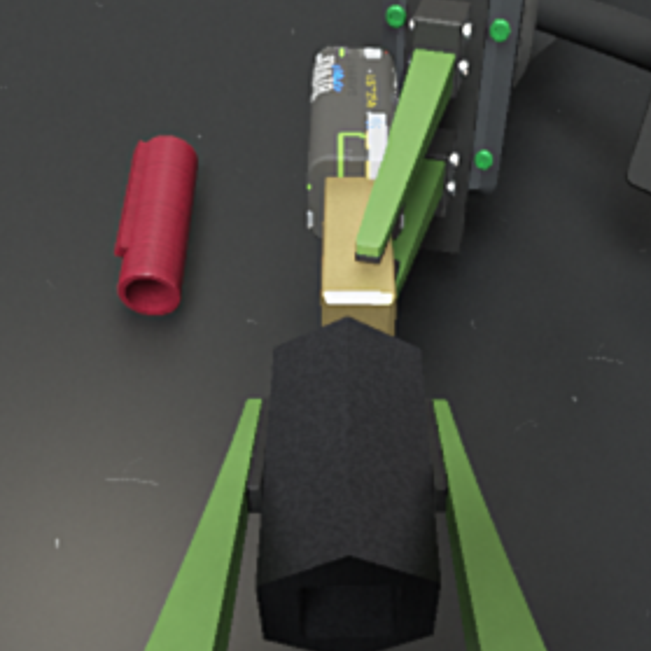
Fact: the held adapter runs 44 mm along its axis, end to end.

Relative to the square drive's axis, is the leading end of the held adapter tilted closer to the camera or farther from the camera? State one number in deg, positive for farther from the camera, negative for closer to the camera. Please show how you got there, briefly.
If it were straight, the held adapter would be seen about 41° from end-on
It's seen about 44° from end-on
Its back end leans 44 - 41 = 3° farther from the camera, so its leading end points closer to the camera
Answer: -3
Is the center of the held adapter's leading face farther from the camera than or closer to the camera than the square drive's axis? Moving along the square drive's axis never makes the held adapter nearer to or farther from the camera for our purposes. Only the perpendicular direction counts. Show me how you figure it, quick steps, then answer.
Leading end at (347, 377), square drive at (358, 326)
Gap along the axis ≈ 12.2 mm
Pushed straight on, it lands at (347, 330)
Its miss has a component of 3.9 px farther from the camera
Scale that way ≈ 4.55 px/mm
Offset = 3.9 / 4.55 = 0.9 mm
Answer: Farther
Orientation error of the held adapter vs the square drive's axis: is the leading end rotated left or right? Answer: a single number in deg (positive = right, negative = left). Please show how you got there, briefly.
Leading end at (347, 377)
30 mm back along its center line: (348, 525)
If it were straight, that would be at (348, 519)
The difference has a component of 0.6 px right
At about 7.14 px/mm, that's 0.6 / 7.14 = 0.1 mm
Its back end leans asin(0.1 / 30) = 0° that way
Answer: 0
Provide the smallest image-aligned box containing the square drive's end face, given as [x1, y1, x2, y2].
[327, 301, 390, 351]
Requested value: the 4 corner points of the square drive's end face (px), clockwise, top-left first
(327, 301), (390, 302), (388, 351), (328, 350)
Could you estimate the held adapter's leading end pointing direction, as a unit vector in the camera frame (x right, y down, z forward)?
[-0.07, -0.75, 0.65]
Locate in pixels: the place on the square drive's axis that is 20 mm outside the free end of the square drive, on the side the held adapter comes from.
(359, 405)
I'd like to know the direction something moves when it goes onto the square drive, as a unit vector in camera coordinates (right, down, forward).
[-0.07, -0.72, 0.69]
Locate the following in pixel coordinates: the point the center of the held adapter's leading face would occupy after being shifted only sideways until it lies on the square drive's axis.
(359, 373)
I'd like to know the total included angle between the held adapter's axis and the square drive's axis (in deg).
3 degrees
